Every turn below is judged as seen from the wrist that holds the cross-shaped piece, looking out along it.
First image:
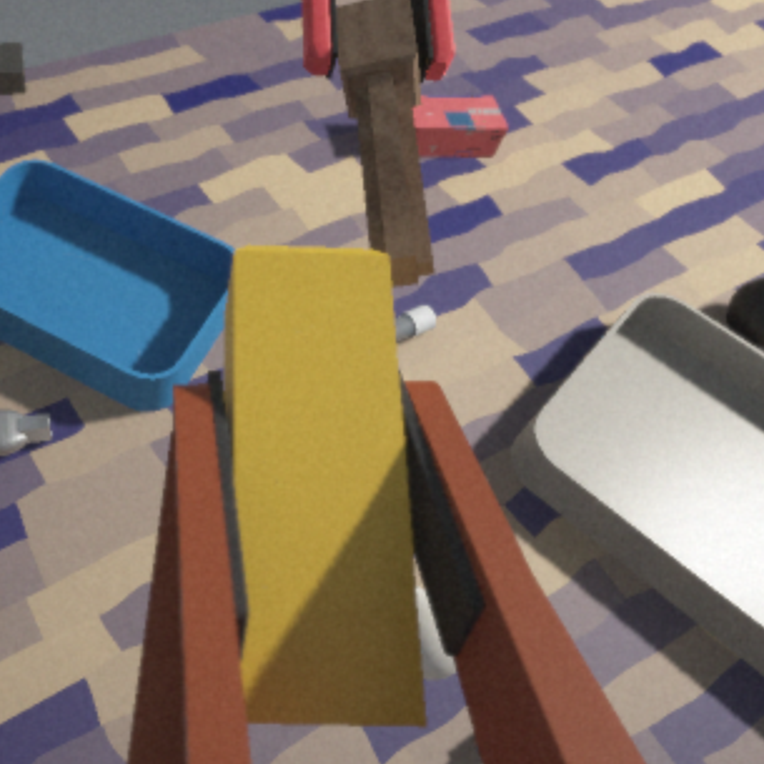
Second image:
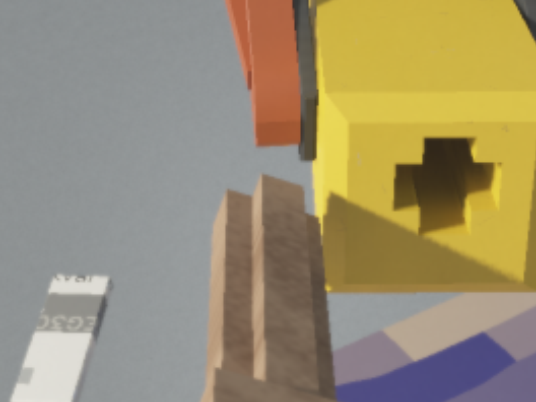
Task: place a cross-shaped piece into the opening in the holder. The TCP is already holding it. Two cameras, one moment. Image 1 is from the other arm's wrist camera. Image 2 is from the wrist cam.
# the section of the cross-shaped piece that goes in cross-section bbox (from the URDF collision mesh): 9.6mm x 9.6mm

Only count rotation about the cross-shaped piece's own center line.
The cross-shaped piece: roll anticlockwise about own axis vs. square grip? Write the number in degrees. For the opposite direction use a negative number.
-20
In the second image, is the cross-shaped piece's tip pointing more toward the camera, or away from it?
away
